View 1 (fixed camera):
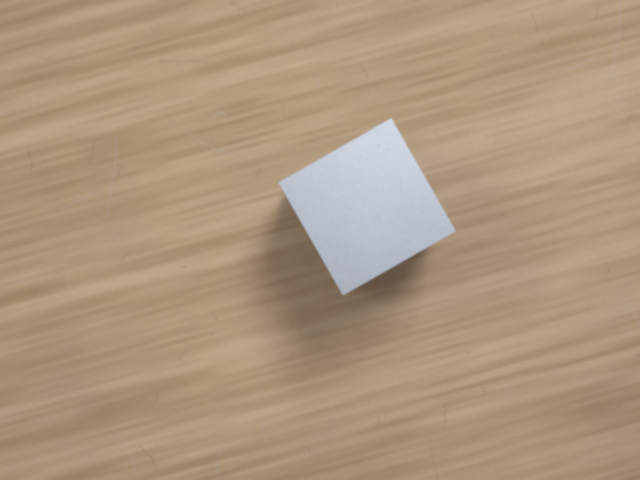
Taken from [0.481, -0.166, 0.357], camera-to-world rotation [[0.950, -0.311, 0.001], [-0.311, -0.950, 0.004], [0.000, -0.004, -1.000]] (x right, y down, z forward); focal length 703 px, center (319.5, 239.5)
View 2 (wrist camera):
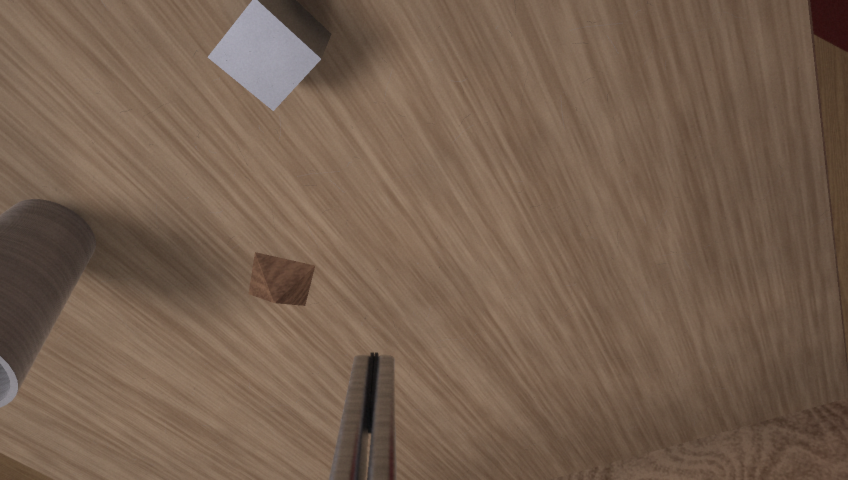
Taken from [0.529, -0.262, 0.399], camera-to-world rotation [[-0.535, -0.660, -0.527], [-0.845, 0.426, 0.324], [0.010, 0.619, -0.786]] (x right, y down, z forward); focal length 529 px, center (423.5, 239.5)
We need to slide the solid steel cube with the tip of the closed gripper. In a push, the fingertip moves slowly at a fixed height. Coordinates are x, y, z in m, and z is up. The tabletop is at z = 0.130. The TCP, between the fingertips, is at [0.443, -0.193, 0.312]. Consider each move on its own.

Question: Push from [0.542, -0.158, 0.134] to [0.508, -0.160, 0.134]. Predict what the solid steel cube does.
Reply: It slides along with almost no turn.

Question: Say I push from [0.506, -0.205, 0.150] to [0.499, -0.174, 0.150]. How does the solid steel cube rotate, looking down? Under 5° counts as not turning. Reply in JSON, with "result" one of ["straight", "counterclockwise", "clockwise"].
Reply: {"result": "straight"}

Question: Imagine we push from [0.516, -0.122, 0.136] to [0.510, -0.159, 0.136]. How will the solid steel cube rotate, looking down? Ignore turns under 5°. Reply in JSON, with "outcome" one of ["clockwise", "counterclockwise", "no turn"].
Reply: {"outcome": "clockwise"}

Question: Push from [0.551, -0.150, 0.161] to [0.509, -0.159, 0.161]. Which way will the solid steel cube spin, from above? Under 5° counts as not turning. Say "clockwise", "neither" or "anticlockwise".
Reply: neither
